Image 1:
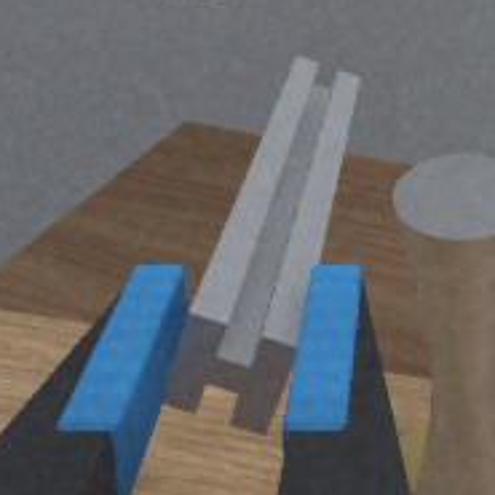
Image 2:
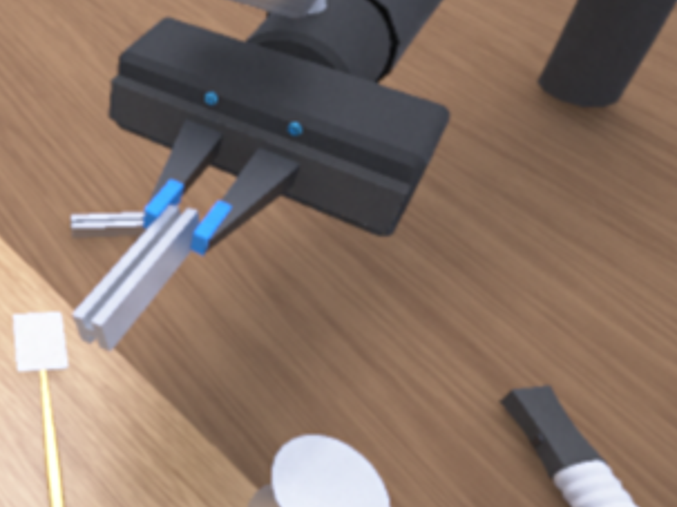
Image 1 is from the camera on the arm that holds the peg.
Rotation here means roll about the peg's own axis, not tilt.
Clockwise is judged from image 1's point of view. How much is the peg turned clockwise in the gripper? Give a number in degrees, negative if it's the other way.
20
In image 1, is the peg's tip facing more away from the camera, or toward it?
Away
